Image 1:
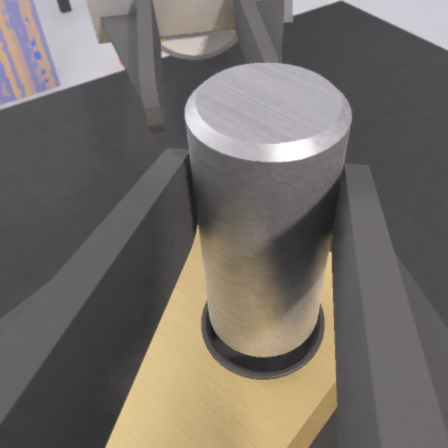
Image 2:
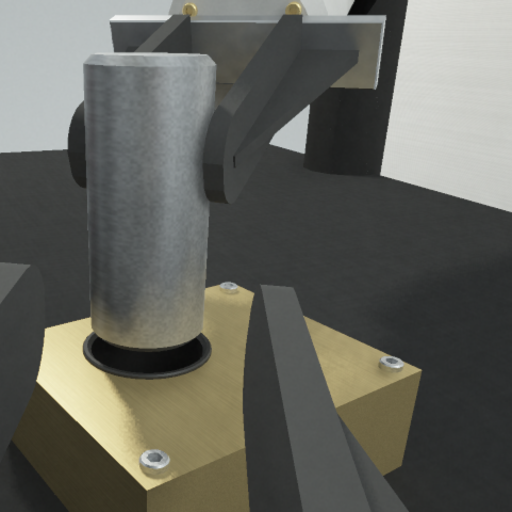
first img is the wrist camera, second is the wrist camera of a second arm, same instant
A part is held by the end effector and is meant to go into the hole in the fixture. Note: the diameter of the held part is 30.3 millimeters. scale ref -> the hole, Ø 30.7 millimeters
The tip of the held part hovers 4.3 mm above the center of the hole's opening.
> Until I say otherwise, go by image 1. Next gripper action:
It's lined up and straight, so guide it straight in.
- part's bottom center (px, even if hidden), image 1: (263, 309)
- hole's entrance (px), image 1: (263, 317)
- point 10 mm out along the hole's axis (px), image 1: (263, 297)
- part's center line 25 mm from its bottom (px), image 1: (265, 252)
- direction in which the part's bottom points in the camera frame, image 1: [-0.02, 0.72, 0.69]
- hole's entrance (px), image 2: (147, 344)
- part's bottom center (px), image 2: (147, 329)
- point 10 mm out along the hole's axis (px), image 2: (147, 310)
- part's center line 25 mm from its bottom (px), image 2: (148, 240)
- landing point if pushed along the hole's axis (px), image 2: (146, 343)
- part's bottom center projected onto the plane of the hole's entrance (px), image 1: (263, 317)
